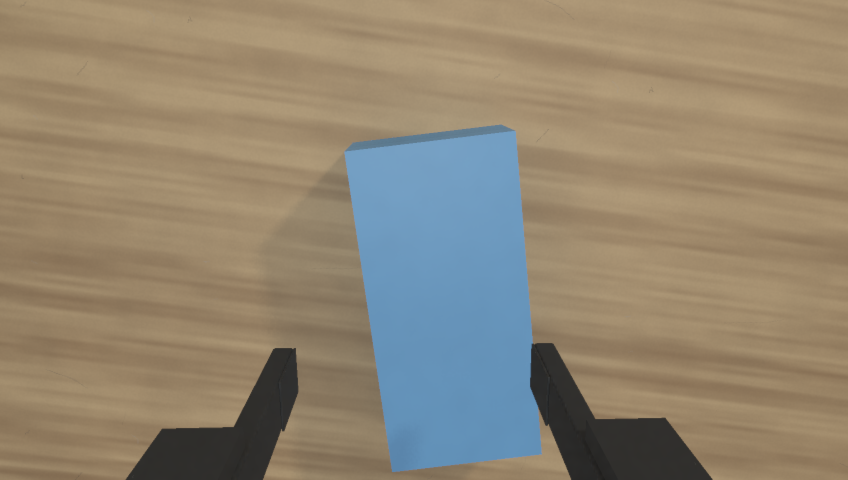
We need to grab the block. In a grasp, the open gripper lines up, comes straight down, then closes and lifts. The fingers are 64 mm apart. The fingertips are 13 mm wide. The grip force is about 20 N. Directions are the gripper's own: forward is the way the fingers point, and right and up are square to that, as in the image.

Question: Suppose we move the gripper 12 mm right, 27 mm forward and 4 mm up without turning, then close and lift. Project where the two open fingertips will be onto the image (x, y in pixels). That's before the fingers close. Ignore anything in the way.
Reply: (351, 319) and (554, 315)

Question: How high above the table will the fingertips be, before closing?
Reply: 36 mm

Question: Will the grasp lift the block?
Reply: No

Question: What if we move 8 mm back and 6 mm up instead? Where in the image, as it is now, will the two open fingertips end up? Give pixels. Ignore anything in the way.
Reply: (290, 360) and (537, 356)
